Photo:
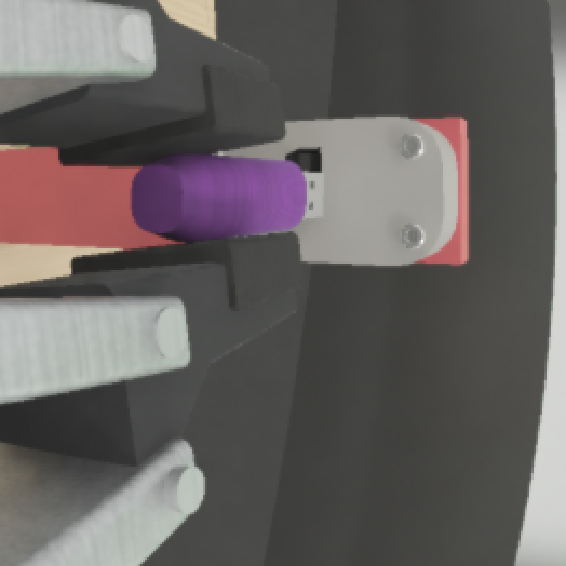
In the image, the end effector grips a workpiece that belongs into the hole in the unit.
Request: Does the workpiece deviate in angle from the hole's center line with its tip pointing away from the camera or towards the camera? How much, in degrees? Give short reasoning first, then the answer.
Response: If it were straight, the workpiece would be seen about 24° from end-on
It's seen about 24° from end-on
Its back end leans 24 - 24 = 0°
=> 0°
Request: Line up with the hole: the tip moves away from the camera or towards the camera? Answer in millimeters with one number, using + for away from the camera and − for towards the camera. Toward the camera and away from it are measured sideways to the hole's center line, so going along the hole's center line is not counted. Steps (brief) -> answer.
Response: Tip at (305, 194), hole at (303, 169)
Gap along the axis ≈ 2.4 mm
Pushed straight in, it lands at (311, 194)
Its miss has a component of 8.0 px towards the camera
Scale that way ≈ 4.82 px/mm
Offset = 8.0 / 4.82 = 1.7 mm
=> +1.7
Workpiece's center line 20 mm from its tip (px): (255, 195)
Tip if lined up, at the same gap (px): (298, 169)
